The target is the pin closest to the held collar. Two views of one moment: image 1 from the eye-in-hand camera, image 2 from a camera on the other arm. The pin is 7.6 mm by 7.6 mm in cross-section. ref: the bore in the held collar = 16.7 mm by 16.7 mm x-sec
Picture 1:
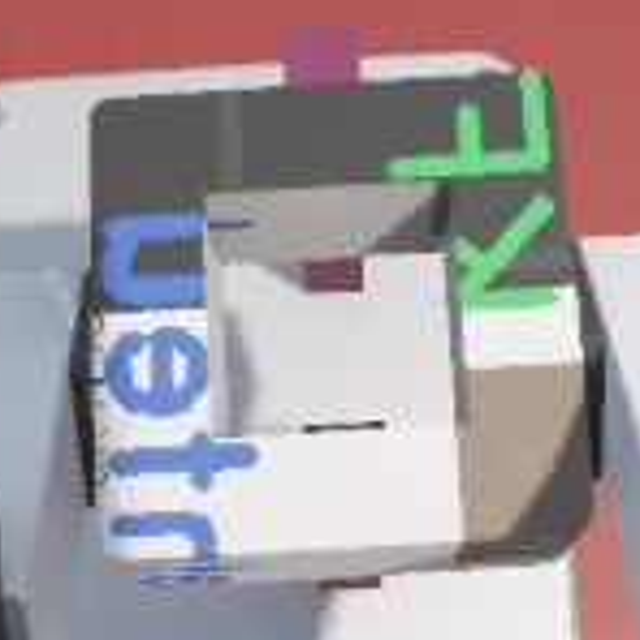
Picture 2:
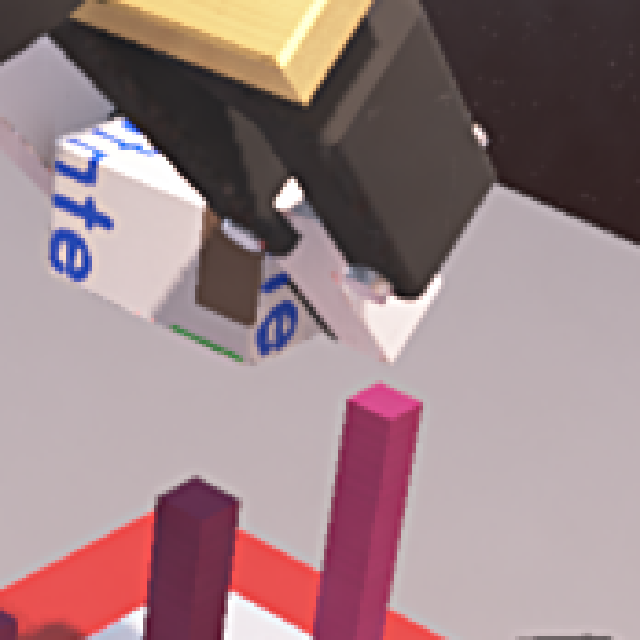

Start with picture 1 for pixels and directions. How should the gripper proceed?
It's lined up and straight, so push it straight on.
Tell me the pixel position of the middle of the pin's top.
(345, 464)
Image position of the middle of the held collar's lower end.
(338, 365)
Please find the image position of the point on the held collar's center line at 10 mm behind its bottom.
(335, 331)
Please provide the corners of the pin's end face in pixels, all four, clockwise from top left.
(301, 425), (385, 420), (390, 503), (305, 507)
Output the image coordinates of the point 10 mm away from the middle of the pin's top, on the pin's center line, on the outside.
(344, 442)
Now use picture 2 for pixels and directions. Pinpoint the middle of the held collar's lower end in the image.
(231, 279)
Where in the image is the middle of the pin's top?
(198, 498)
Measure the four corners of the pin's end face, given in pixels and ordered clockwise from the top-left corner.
(156, 496), (195, 476), (241, 499), (202, 521)
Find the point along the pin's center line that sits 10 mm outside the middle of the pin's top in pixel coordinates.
(206, 429)
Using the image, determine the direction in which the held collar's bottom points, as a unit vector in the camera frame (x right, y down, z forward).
[-0.07, 0.86, 0.50]
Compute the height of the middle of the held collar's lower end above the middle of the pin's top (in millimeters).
30
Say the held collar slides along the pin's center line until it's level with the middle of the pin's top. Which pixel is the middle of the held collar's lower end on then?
(207, 492)
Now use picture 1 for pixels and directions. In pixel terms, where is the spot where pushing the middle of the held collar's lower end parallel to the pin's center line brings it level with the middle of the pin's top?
(342, 443)
